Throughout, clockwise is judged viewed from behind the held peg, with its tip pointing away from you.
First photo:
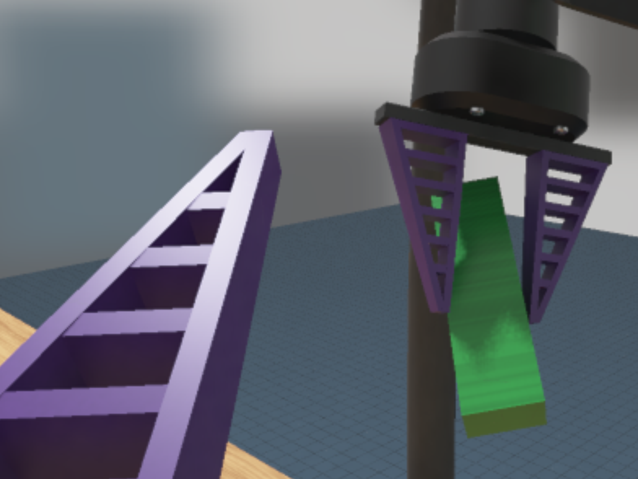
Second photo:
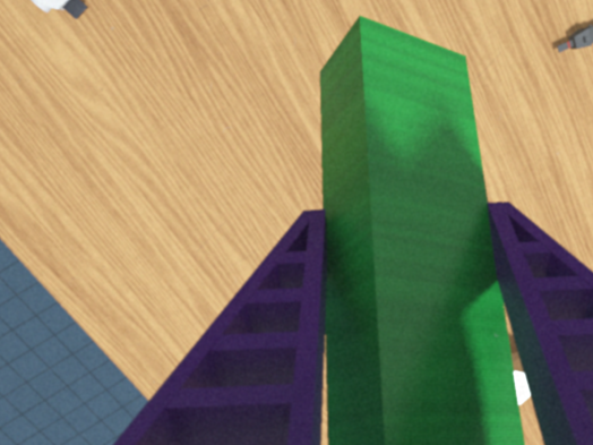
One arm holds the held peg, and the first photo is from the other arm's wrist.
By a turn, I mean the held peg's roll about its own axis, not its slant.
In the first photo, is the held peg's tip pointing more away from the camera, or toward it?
Toward
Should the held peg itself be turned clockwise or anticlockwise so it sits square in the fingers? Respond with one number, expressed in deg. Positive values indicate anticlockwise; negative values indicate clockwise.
30
